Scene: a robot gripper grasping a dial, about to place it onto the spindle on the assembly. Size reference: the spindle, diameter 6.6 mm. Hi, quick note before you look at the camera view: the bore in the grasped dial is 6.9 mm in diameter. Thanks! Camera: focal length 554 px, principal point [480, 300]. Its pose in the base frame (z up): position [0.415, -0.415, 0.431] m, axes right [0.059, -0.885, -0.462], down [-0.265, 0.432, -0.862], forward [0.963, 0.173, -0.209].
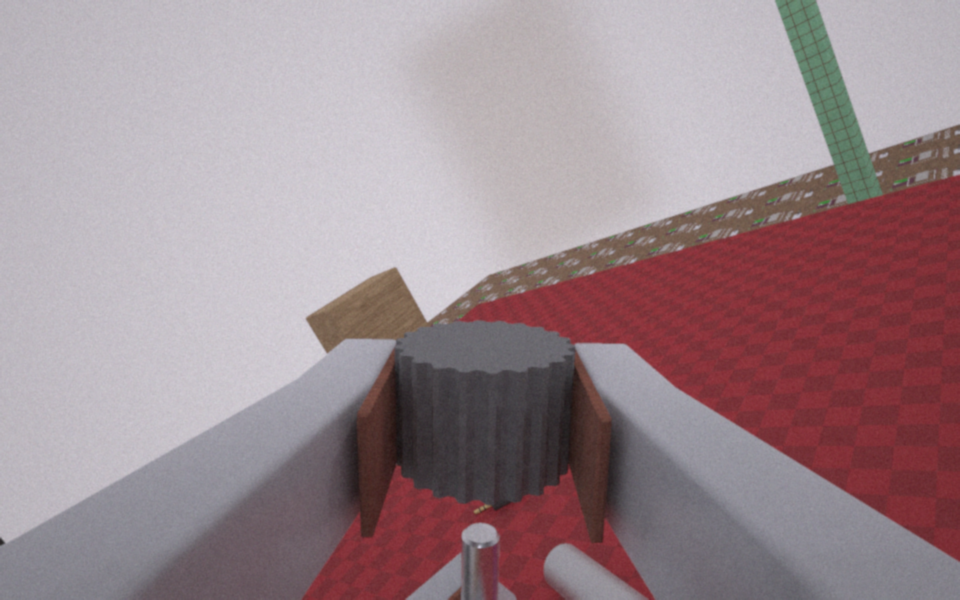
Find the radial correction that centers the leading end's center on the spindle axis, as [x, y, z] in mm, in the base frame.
[2.5, 0.3, 0.0]
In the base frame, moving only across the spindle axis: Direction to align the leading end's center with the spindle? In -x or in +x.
+x
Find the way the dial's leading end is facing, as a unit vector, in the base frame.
[-0.06, 0.47, -0.88]
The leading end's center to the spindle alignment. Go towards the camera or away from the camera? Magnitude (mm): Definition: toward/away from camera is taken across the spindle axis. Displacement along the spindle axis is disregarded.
away, 2.5 mm
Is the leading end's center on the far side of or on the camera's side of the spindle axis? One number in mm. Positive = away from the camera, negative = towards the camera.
-2.5
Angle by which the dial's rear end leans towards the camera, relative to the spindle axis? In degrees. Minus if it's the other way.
0
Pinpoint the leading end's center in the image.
[482, 456]
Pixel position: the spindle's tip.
[480, 532]
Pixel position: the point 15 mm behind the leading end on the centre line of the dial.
[484, 368]
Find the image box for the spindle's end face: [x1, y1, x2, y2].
[465, 523, 496, 542]
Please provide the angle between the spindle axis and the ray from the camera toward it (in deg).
55°
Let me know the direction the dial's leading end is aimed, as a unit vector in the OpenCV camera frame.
[-0.02, 0.98, 0.21]
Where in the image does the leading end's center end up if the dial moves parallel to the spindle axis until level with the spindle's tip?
[481, 541]
